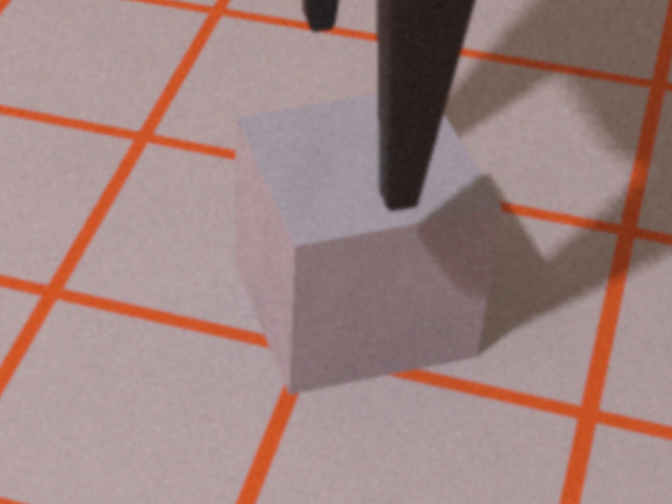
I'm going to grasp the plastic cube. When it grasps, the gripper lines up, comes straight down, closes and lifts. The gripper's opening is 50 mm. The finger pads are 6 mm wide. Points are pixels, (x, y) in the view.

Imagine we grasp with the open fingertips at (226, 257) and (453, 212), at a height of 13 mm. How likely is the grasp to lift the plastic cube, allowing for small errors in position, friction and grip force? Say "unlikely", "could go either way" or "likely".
likely
